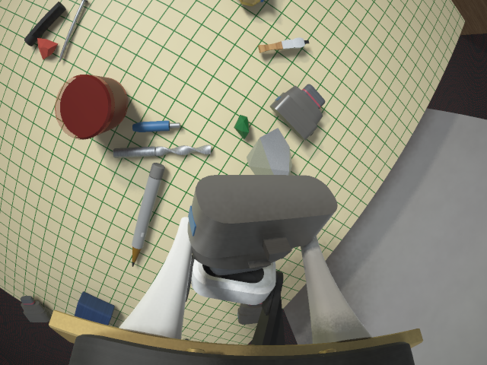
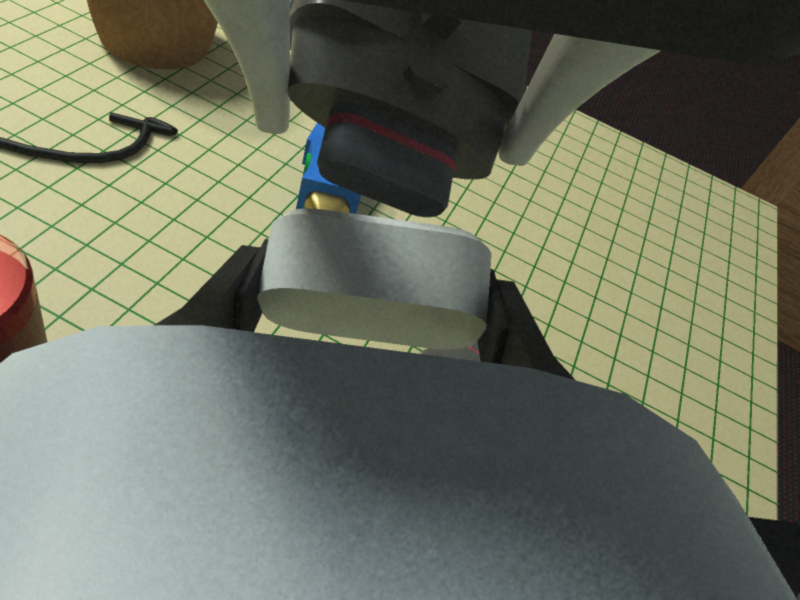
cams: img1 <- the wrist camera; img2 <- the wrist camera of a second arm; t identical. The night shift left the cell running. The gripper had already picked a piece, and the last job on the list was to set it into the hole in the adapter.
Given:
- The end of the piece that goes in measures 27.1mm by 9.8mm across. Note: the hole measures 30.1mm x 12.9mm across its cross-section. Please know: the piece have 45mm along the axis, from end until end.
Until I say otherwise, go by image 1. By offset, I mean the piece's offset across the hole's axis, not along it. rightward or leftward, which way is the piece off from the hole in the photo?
rightward
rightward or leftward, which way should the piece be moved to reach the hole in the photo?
leftward
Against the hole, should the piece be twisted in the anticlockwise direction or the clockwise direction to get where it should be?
clockwise
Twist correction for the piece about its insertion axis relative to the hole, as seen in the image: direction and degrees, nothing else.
clockwise 23°
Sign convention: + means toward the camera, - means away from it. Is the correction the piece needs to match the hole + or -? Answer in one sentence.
The correction is -.
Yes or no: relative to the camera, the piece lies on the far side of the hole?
No
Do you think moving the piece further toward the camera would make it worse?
Yes
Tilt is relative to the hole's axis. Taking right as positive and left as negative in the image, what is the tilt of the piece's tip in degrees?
-4°
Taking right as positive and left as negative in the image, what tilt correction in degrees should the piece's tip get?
4°
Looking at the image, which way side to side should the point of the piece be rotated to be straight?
Right
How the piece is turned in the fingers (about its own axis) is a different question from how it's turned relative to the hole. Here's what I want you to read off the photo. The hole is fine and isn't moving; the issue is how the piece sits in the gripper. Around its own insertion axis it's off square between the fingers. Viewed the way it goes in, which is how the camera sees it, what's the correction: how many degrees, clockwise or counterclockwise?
18 degrees clockwise
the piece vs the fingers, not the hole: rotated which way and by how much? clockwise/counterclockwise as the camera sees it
counterclockwise, 18°
